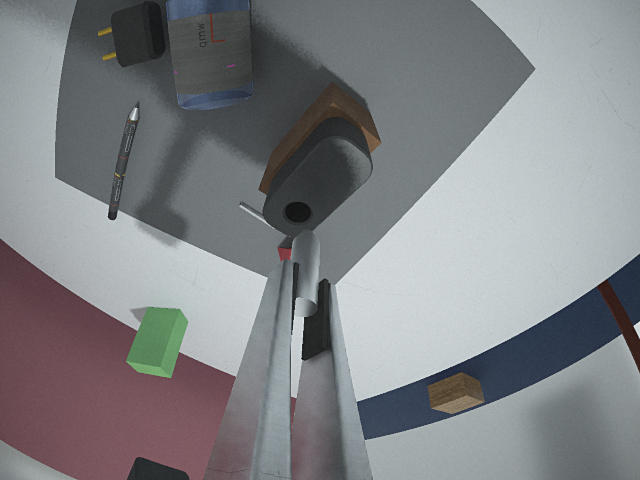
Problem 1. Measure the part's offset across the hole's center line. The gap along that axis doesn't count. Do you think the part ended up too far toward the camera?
No
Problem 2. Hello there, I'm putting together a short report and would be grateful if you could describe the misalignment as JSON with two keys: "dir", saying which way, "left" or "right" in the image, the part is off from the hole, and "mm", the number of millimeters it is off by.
{"dir": "right", "mm": 5.9}
